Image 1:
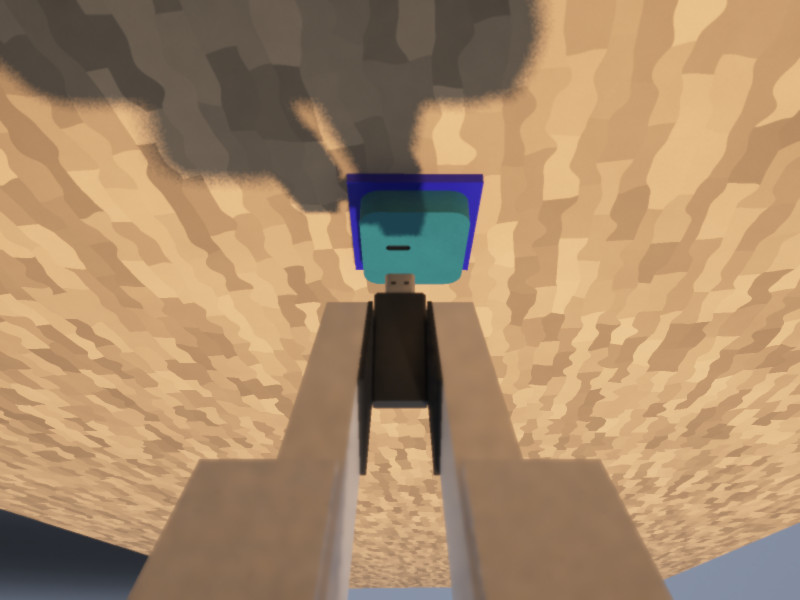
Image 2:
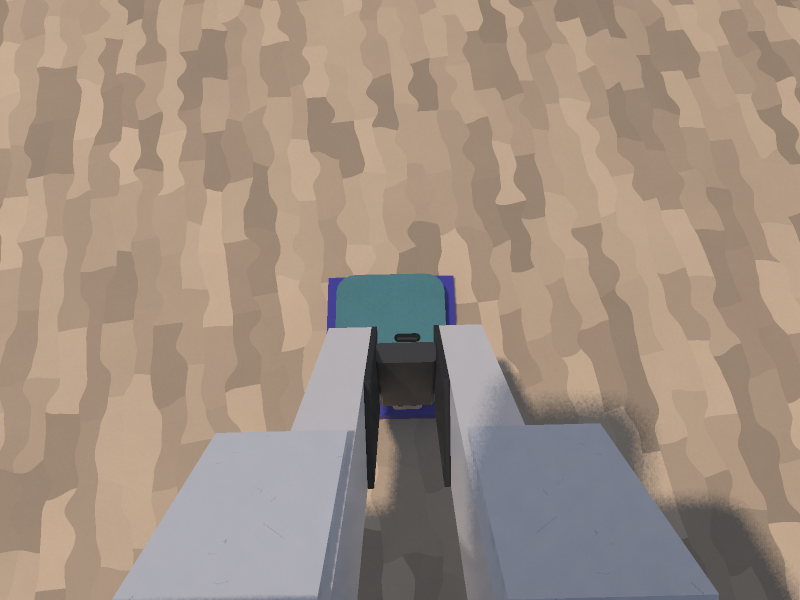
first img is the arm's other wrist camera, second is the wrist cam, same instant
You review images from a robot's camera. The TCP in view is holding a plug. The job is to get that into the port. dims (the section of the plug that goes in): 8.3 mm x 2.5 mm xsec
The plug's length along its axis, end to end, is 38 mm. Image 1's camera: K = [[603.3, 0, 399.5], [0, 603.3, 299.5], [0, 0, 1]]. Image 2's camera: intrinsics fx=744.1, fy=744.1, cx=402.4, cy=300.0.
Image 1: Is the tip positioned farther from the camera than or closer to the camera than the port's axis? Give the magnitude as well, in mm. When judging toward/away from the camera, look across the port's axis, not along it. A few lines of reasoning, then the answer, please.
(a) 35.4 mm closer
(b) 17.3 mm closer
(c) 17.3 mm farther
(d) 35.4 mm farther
Image 1: tip at (399, 275), port at (398, 247)
Image 2: tip at (407, 405), port at (407, 337)
Let g be the gap along the axis, d the offset away from image 1's camera, and s the offset to the right in image 1
s ≈ 0.6 mm
In image 1 it looks 7.7 mm out along the axis: 0.81 g + 0.58 d = 7.7
In image 2 it looks -18.6 mm out along the axis: 0.4 g + 0.92 d = -18.6
Solving: g = 34.8 mm, d = -35.4 mm
=> a

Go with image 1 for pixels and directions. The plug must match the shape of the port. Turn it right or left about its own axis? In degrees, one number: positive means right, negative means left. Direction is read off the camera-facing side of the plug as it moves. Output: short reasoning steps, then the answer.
Across its tip, its midline runs from (385, 275) to (414, 275)
Matched to the port, that would run from (385, 275) to (414, 275)
So it's rolled about 0°
=> 0

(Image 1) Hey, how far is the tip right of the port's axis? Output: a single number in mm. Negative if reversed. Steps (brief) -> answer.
Tip at (399, 275), port at (398, 247)
Gap along the axis ≈ 34.9 mm
Pushed straight in, it lands at (399, 181)
Its miss has a component of 1.7 px right
Scale that way ≈ 2.98 px/mm
Offset = 1.7 / 2.98 = 0.6 mm
=> 0.6
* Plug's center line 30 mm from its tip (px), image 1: (399, 373)
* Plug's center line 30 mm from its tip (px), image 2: (406, 365)
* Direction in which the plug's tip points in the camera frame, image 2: [0.01, 0.44, 0.90]
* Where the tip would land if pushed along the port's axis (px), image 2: (408, 439)
